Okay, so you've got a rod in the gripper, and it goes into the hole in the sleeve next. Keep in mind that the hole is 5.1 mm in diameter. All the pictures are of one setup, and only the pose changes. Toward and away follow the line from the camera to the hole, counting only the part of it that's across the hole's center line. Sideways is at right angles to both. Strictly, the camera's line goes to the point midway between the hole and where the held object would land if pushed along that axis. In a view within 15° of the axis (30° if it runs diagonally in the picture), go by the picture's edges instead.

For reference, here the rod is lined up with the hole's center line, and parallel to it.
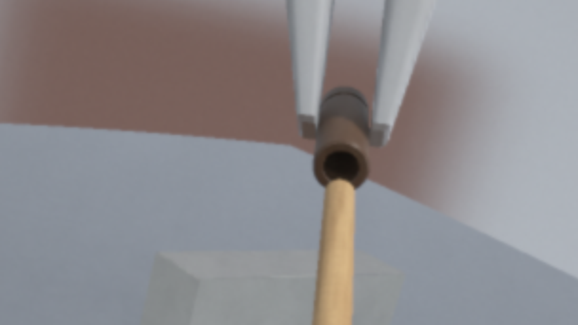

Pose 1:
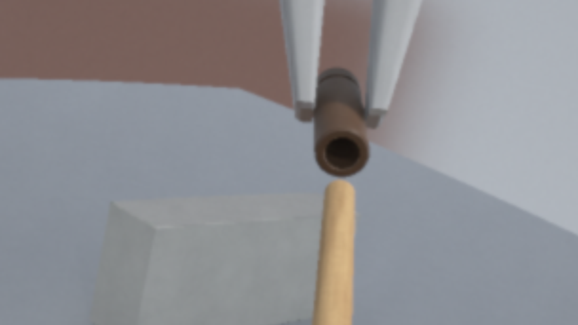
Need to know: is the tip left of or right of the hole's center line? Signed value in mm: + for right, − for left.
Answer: -1

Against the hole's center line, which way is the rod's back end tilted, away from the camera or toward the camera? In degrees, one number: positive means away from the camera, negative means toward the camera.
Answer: -4

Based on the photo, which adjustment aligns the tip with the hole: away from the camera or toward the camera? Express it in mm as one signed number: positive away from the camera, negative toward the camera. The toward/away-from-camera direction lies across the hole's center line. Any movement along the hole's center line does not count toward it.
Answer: 1

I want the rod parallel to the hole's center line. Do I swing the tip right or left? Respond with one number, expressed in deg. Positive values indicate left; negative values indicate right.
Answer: 3

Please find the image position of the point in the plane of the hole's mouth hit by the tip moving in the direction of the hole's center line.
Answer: [336, 149]

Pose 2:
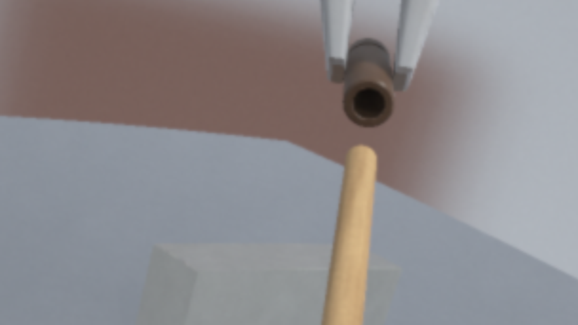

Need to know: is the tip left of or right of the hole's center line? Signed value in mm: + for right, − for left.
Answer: -1

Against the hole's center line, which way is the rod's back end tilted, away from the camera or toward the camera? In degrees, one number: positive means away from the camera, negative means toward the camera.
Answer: 6

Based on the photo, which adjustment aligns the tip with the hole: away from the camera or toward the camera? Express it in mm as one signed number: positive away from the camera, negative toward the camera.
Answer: 1

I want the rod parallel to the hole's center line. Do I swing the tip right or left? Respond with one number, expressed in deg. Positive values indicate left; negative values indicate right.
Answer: 3

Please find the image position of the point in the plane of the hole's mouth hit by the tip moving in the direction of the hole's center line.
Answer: [361, 96]

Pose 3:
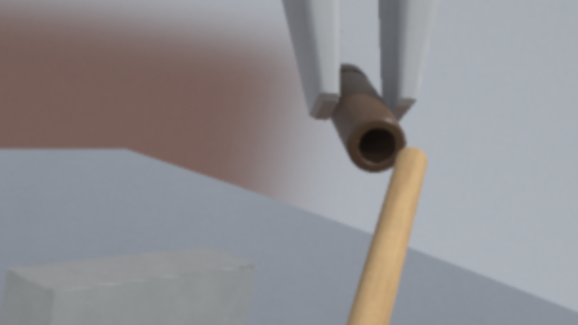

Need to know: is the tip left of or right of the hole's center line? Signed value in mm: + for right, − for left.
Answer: 3

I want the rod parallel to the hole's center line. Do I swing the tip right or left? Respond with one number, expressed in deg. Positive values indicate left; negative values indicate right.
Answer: 20

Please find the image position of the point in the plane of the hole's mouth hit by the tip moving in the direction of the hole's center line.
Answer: [401, 145]

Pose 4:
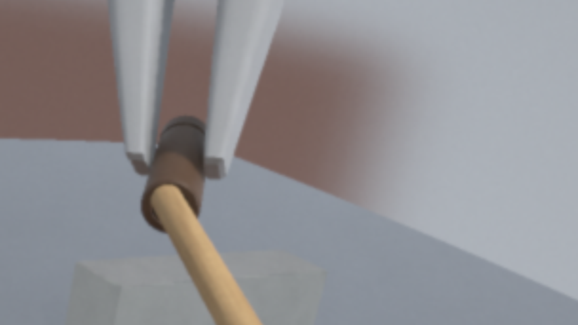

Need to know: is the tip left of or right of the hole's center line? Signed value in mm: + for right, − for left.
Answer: -1

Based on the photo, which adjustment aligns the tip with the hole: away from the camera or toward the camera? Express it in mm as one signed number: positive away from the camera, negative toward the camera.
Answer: 2

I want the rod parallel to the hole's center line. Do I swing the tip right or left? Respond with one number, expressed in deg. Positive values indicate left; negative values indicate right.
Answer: -17

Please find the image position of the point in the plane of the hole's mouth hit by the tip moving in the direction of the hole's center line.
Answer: [168, 191]

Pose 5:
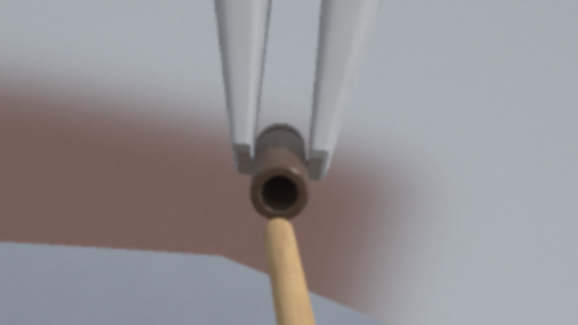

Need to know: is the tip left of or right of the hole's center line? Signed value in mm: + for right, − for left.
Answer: 0

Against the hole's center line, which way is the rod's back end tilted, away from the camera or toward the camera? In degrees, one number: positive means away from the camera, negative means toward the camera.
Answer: 0

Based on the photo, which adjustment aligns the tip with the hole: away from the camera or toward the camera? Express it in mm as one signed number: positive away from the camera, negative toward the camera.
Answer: -5

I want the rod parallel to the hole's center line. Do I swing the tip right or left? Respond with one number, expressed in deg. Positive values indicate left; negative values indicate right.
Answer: -4

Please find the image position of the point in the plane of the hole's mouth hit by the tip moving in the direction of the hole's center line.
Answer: [278, 225]

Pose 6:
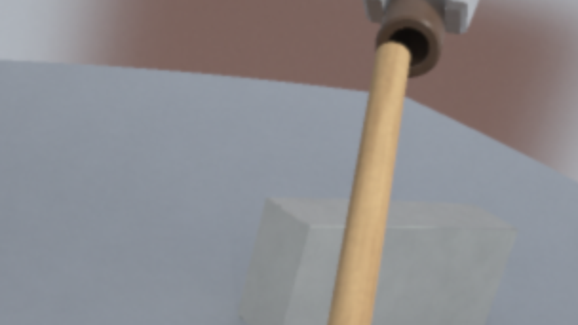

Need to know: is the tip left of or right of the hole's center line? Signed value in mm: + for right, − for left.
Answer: -1

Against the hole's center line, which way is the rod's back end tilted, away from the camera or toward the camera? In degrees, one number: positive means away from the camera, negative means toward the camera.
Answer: 21

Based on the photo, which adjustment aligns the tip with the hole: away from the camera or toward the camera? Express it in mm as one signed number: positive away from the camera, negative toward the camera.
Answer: -1

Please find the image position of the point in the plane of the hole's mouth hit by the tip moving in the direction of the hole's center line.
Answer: [395, 48]

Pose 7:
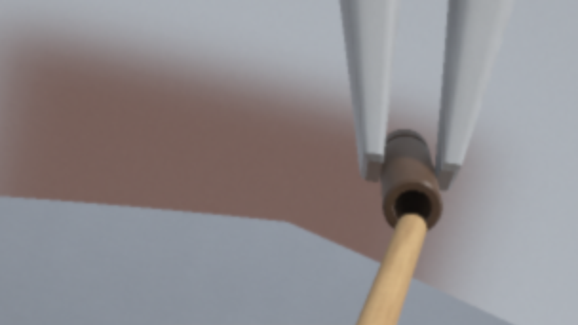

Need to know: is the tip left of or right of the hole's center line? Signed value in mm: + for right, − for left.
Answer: -1

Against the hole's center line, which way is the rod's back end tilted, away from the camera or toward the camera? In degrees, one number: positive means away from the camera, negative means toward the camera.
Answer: -2

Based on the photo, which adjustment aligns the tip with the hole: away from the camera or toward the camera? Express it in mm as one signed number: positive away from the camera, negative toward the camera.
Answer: -2

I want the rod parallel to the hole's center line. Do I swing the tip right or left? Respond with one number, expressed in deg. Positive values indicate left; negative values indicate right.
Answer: 9

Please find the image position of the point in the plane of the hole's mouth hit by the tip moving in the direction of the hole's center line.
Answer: [410, 223]
